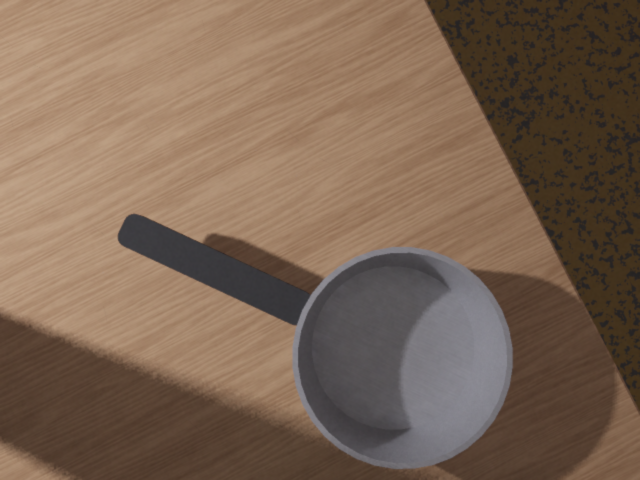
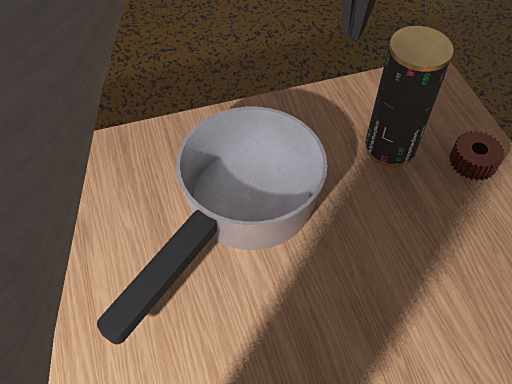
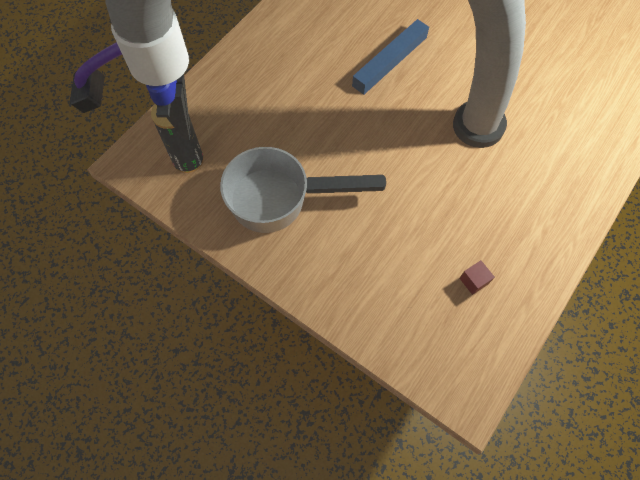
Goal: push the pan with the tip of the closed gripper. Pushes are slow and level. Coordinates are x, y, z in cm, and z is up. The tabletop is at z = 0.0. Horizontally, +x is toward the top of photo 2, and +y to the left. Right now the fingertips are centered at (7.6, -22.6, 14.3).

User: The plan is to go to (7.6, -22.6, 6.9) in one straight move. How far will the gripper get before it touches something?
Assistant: All the way
